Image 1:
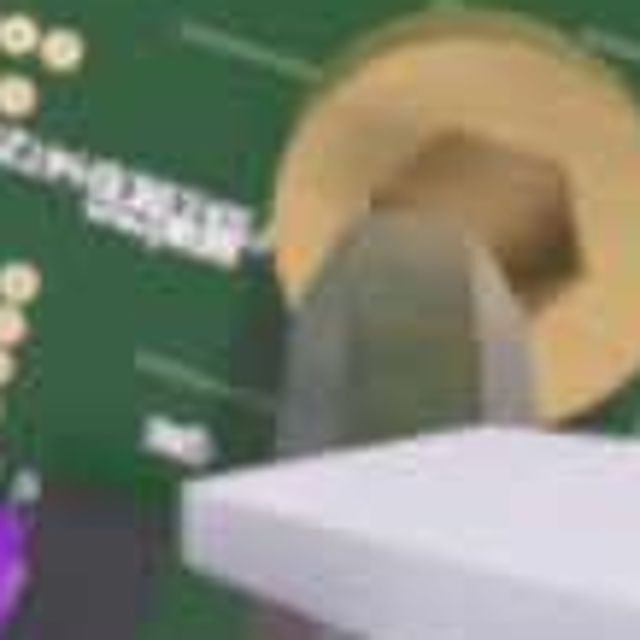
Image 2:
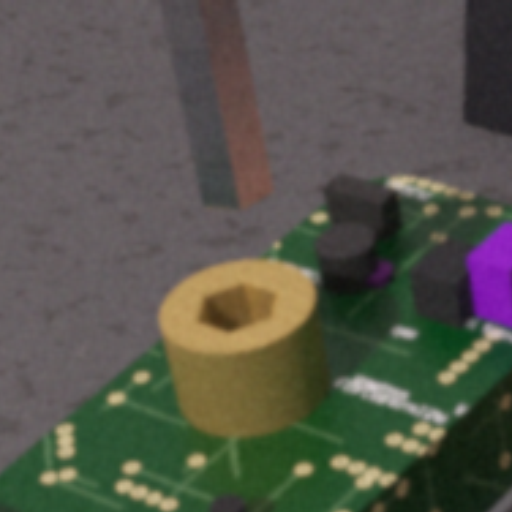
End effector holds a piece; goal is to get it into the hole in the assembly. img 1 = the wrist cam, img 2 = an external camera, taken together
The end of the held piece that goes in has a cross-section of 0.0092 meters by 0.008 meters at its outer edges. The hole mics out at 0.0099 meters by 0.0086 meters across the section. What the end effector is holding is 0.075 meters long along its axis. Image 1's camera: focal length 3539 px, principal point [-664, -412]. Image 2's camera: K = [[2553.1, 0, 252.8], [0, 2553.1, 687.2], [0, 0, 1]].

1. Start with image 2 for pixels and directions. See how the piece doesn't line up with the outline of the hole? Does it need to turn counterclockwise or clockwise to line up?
clockwise
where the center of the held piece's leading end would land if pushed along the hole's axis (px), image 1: [409, 236]
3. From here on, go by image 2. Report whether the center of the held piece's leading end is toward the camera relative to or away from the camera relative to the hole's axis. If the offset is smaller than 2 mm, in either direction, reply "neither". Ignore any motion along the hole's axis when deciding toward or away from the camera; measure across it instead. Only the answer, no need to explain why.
neither
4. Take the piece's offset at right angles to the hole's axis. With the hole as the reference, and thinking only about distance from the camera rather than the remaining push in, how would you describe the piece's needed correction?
Further from the camera
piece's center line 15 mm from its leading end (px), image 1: [410, 384]
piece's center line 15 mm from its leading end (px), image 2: [212, 72]
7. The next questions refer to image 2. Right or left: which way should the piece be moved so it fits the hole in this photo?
left
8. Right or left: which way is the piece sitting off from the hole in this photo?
right
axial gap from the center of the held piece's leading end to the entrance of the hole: 15.4 mm
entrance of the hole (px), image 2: [236, 305]
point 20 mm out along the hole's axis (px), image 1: [484, 326]
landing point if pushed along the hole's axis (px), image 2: [260, 306]
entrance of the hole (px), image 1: [475, 235]
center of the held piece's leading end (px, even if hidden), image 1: [409, 304]
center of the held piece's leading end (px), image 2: [237, 192]
